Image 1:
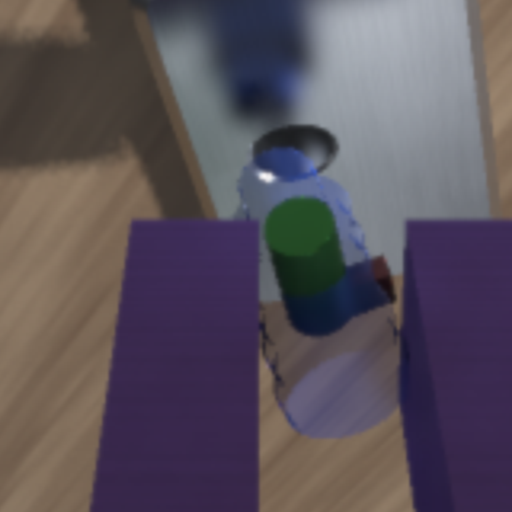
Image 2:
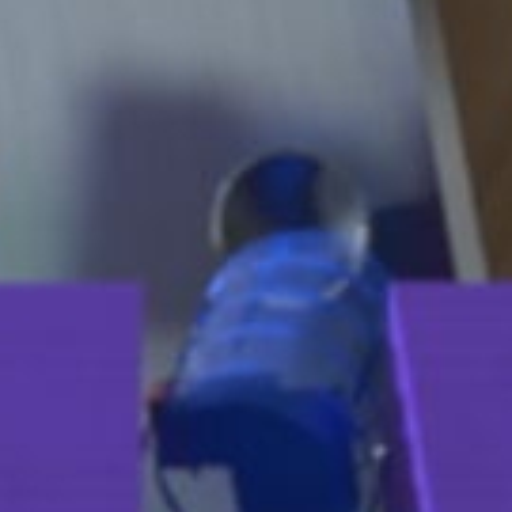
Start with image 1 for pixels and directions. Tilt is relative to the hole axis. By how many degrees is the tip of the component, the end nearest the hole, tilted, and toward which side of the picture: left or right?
7° to the left
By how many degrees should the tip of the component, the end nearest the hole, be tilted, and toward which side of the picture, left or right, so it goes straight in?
7° to the right
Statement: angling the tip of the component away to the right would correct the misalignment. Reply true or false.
true
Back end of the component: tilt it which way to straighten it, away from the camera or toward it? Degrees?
Away from the camera, 7°
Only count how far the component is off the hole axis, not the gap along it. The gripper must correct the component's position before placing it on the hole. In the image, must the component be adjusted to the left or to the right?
To the right
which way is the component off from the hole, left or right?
left
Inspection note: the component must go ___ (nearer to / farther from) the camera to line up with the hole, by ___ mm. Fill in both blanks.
Farther from, 3 mm
